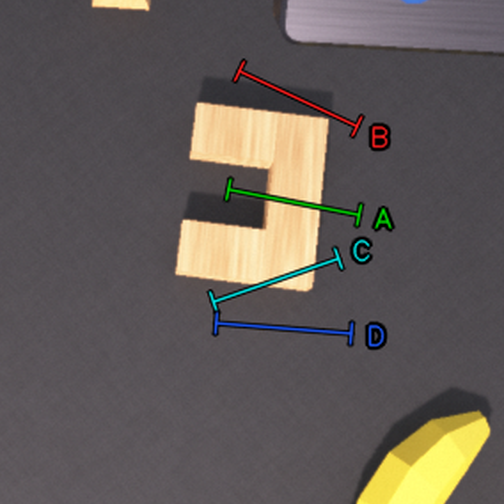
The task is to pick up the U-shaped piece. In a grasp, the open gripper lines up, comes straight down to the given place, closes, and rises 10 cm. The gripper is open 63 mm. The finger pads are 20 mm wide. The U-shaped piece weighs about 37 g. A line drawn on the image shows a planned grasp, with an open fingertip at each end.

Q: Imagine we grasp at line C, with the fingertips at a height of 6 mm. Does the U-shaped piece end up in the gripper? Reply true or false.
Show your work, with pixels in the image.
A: Open fingertips: (213, 301) and (338, 258)
Way in: clear.
The fingers overlap it by 10 mm from their tips.
They meet a corner or a slope.
That's too steep for friction to hold.
Answer: false
